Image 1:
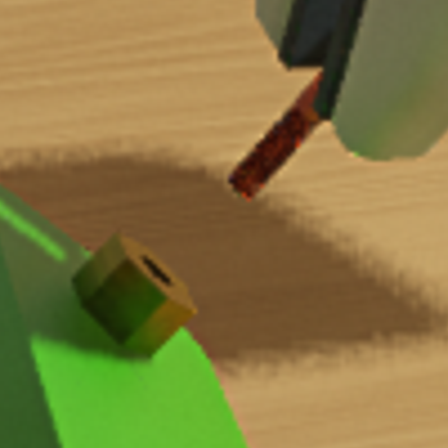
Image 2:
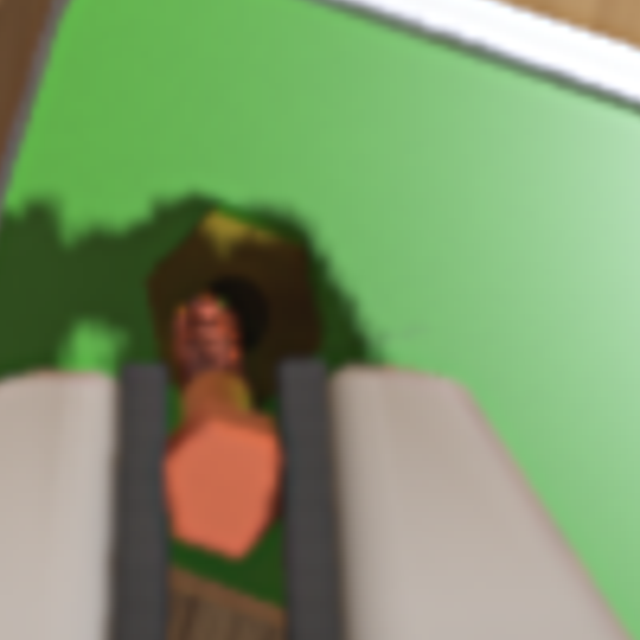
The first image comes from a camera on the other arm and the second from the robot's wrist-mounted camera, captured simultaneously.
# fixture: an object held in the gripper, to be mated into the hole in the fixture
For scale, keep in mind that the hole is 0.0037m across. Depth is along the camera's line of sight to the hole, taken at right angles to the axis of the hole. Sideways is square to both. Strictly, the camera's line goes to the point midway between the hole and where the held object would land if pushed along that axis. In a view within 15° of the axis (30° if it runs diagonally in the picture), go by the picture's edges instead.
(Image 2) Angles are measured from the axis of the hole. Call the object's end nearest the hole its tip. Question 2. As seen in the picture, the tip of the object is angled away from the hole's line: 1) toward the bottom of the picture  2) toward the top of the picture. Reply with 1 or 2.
2

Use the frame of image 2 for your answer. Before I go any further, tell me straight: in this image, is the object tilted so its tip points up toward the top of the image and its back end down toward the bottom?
Yes

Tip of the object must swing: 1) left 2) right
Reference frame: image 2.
2

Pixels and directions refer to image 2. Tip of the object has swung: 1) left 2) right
1

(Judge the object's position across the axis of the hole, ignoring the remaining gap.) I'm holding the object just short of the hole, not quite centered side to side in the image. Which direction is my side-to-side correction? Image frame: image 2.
Rightward.

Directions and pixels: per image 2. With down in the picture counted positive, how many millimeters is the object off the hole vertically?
-0.8 mm

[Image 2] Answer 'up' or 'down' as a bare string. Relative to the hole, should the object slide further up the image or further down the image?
down

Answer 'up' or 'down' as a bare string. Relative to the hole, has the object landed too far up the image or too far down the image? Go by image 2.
up
